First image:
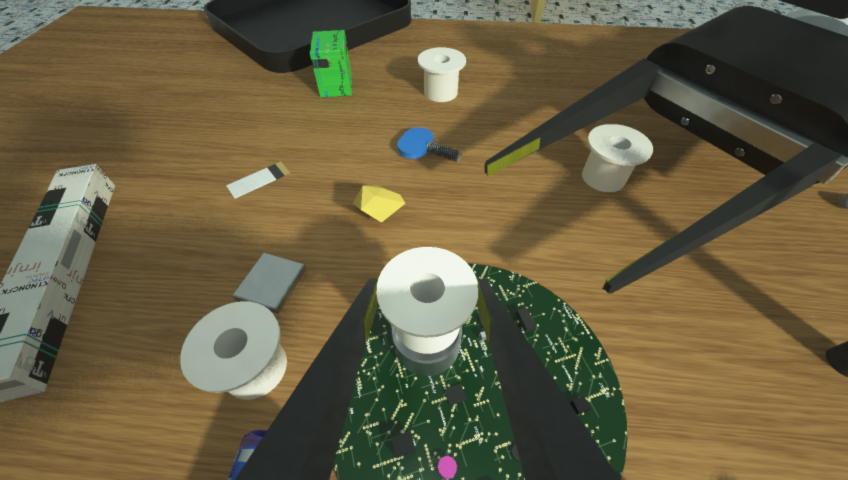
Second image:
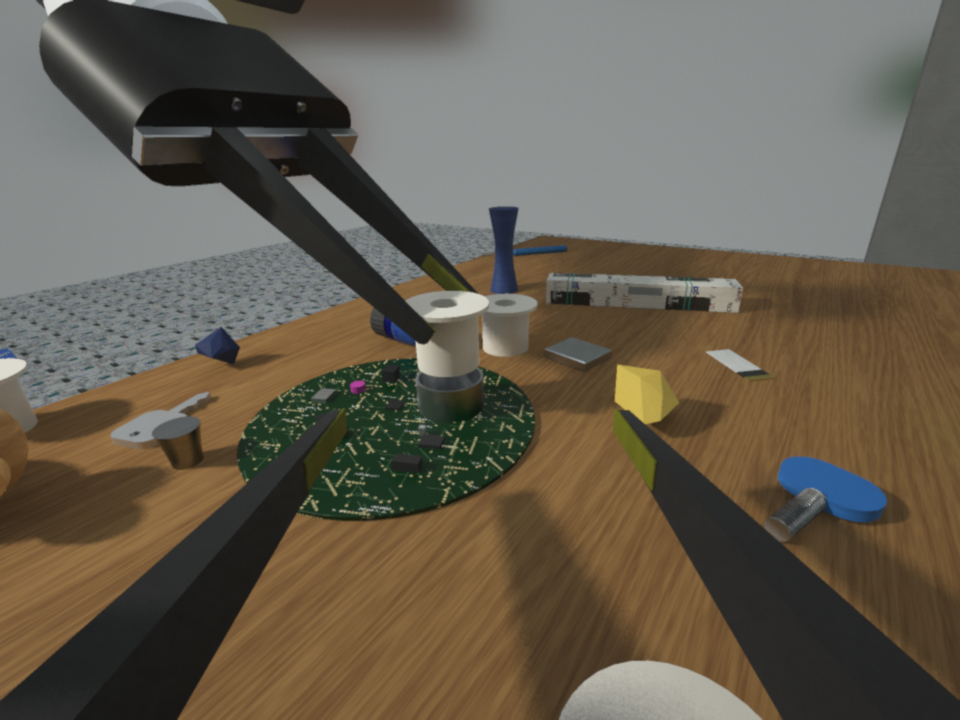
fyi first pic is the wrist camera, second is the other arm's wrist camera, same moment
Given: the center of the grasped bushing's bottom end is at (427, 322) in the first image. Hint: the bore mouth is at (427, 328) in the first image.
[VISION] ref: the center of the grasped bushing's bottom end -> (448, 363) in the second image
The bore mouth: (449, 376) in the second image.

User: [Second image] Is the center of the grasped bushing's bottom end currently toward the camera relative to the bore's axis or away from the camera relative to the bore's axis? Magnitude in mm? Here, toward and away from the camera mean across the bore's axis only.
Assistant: Toward, 0.2 mm

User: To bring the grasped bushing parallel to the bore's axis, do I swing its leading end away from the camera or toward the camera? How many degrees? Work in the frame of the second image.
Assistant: 0°
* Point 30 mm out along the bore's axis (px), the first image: (426, 294)
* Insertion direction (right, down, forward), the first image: [0.00, 0.62, 0.79]
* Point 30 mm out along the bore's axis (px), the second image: (445, 313)
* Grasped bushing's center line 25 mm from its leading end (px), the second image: (445, 310)
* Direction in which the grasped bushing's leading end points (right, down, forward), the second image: [0.03, 0.91, 0.41]
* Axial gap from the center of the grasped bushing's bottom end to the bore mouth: 6.4 mm
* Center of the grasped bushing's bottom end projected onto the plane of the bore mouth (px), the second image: (449, 376)
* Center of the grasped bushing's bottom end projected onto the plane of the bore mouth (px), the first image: (427, 328)

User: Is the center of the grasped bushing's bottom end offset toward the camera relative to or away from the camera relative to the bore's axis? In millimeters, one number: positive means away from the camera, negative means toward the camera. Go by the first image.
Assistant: 0.1
